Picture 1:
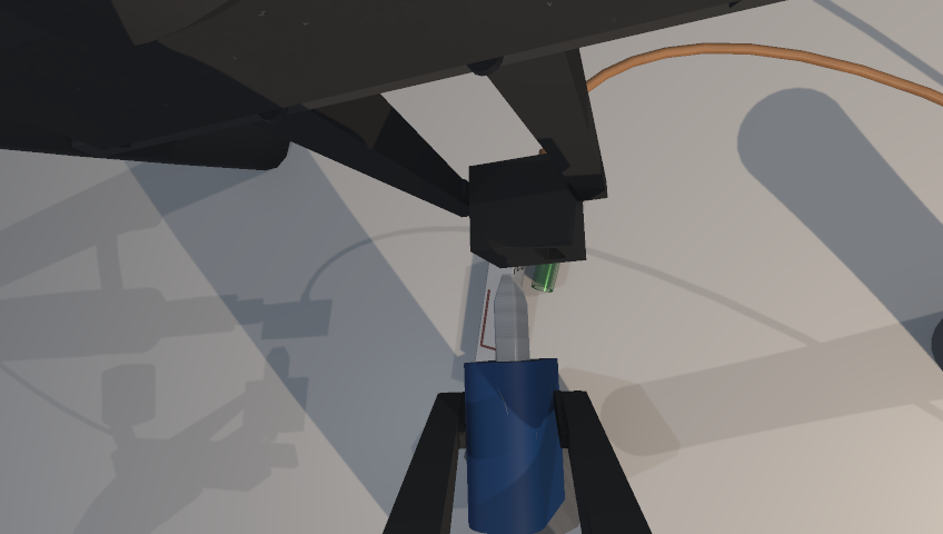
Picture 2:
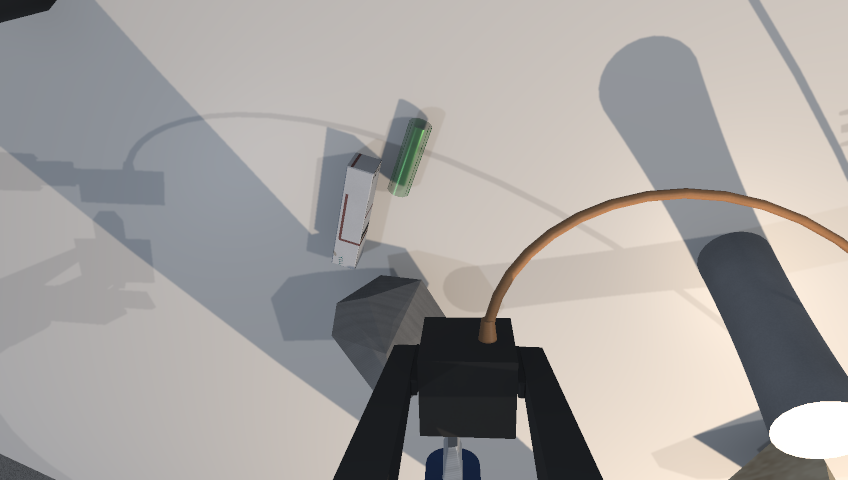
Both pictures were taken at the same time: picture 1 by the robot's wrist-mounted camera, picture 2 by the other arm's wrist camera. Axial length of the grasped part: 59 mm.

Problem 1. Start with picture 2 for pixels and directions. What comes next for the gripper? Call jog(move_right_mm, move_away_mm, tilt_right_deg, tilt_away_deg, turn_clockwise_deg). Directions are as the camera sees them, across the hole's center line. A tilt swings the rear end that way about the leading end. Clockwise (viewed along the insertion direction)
jog(9.8, 5.3, 1, -3, -1)
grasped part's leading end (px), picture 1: [510, 275]
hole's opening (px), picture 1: [550, 253]
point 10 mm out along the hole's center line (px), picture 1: [552, 290]
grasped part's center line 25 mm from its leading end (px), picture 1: [514, 371]
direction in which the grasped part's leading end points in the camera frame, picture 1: [-0.03, -0.99, 0.15]
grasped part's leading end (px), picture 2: [452, 438]
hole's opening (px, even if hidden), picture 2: [486, 410]
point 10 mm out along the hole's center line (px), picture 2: [486, 438]
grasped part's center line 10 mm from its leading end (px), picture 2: [452, 464]
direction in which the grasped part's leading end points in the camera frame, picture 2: [-0.02, -0.93, -0.37]
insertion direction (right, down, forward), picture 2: [-0.03, -0.95, -0.32]
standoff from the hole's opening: 5.9 mm
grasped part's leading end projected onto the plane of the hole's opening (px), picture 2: [452, 421]
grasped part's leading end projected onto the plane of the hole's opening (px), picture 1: [509, 253]
